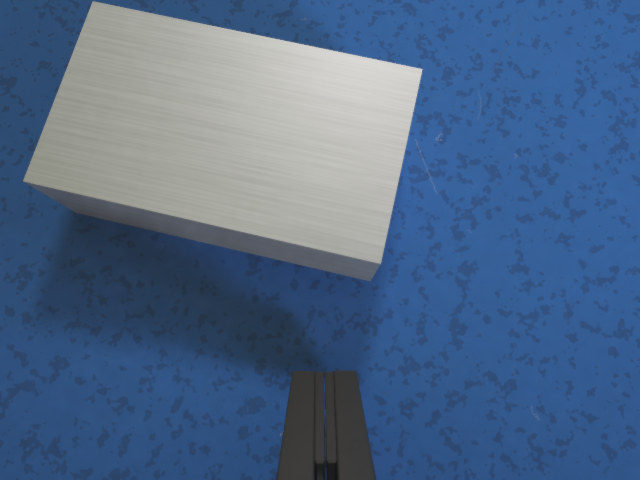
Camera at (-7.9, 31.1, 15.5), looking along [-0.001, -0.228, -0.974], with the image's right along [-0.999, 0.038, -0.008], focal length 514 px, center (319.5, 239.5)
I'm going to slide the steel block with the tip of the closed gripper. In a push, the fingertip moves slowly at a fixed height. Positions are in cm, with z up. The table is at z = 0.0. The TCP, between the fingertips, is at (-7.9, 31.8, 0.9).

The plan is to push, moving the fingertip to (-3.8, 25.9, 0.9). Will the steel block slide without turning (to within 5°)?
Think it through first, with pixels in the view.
The push goes from (324, 386) to (180, 188).
In the view, it goes mostly up.
The center of mass is at (236, 146). Projected to the push's height, it's at (239, 153).
The push's line passes left of the center of mass.
Pushing up, left of the center of mass, turns it clockwise.
Answer: No.

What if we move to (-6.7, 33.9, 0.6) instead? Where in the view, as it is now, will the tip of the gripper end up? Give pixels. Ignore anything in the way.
(284, 467)

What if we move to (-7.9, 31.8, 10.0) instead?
(325, 431)
